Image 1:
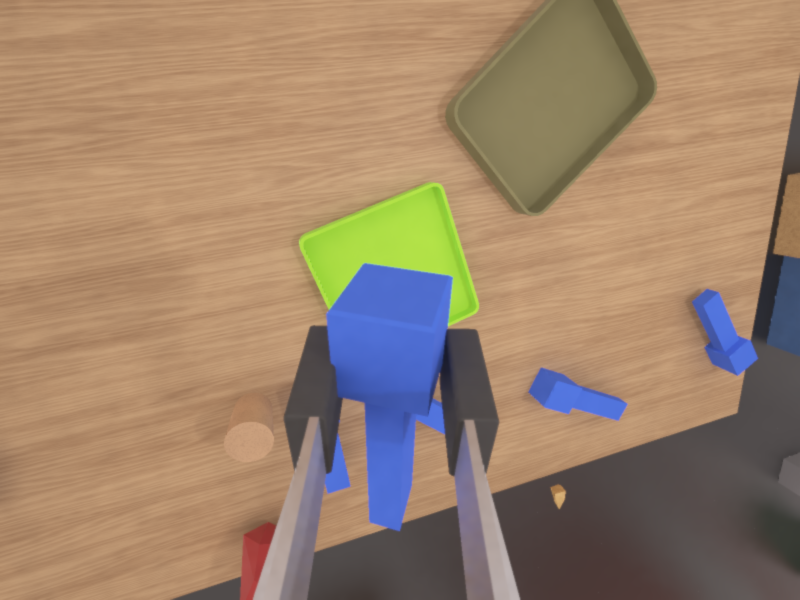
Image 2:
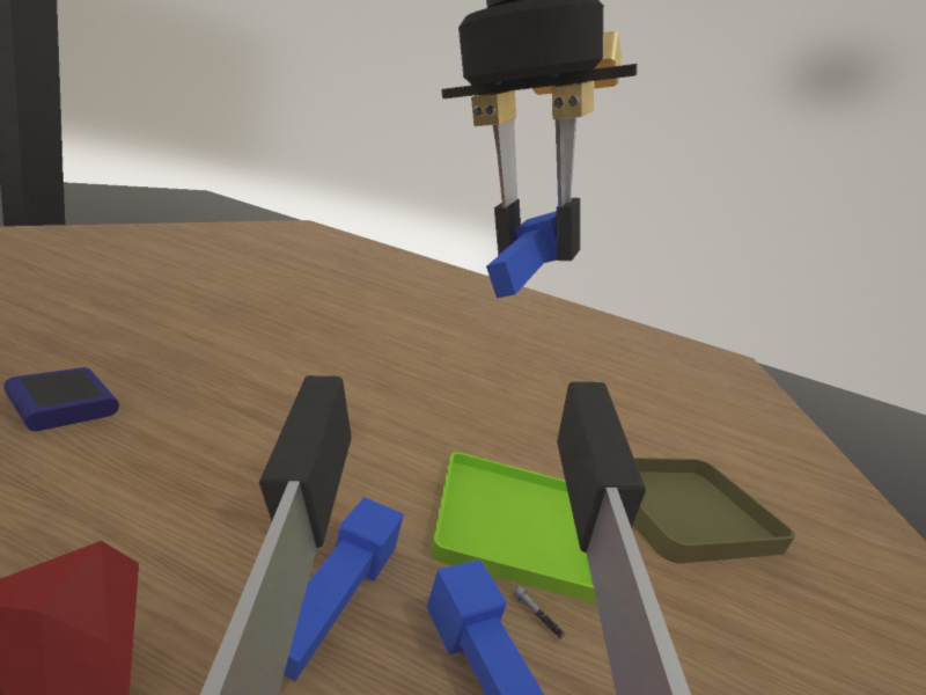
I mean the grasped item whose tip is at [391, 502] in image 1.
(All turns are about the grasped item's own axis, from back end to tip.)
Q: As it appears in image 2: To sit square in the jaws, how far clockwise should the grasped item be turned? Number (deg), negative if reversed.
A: 15.0
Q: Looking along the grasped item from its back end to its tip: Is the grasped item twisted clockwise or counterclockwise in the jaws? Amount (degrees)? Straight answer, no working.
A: 15.0° clockwise
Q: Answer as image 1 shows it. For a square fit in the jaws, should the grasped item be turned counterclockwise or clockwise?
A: counterclockwise
